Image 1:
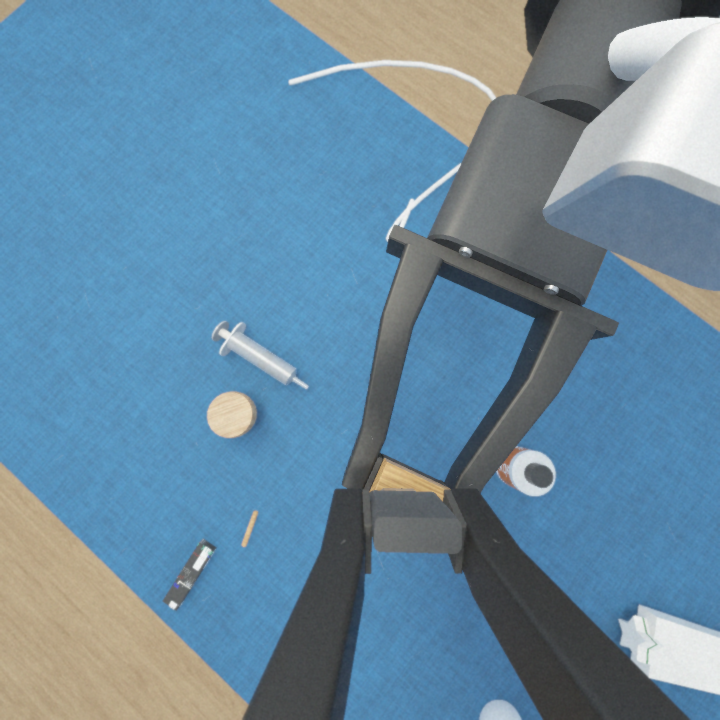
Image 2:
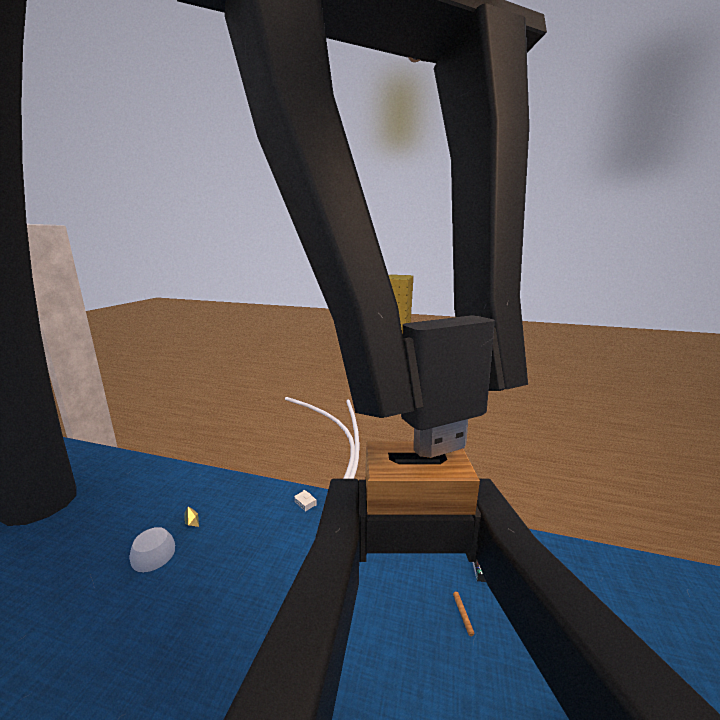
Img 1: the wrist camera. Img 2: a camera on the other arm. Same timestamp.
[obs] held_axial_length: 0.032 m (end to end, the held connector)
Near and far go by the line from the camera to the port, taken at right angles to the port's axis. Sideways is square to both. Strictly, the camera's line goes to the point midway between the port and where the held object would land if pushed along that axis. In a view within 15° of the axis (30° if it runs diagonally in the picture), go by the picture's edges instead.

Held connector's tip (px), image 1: (398, 495)
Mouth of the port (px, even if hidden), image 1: (412, 501)
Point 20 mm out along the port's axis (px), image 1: (425, 521)
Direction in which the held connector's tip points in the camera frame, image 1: [-0.03, 0.10, 0.99]
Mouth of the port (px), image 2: (417, 458)
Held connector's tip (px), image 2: (442, 449)
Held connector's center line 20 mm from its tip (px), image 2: (446, 373)
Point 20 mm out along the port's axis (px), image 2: (422, 385)
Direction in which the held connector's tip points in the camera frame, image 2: [0.03, 0.96, 0.29]
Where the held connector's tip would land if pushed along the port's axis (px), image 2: (441, 459)
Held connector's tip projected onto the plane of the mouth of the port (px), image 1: (396, 492)
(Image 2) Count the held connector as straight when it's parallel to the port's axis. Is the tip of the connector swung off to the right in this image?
Yes.
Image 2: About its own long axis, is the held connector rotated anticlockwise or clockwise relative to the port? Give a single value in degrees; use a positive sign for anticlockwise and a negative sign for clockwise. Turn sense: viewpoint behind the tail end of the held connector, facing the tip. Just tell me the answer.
23
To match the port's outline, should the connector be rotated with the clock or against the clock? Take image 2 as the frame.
with
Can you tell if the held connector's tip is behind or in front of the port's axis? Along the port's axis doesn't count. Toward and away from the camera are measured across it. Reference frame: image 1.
In front
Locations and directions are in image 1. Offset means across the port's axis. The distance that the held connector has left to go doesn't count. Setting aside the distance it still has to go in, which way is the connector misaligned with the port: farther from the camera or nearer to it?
Nearer
